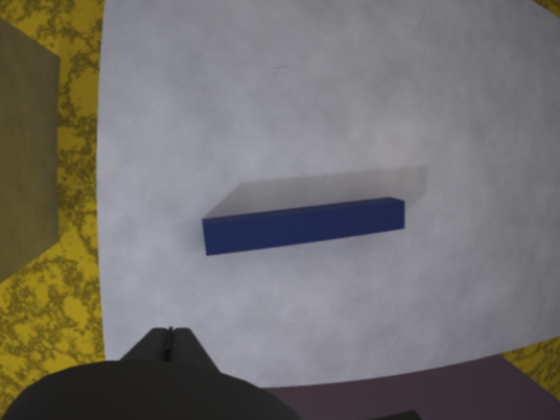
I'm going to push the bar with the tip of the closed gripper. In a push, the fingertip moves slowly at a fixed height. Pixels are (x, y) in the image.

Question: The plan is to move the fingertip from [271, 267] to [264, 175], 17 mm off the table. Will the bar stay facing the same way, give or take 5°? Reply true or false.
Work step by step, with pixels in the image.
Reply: In the image, it goes mostly up.
The center of mass is at [308, 224].
The push's line passes left of the center of mass.
Pushing up, left of the center of mass, turns it clockwise.
Answer: false
